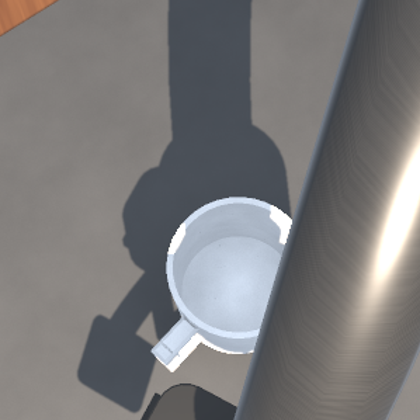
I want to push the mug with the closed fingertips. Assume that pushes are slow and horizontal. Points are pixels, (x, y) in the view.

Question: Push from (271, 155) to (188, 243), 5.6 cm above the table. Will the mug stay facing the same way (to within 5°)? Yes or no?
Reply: No
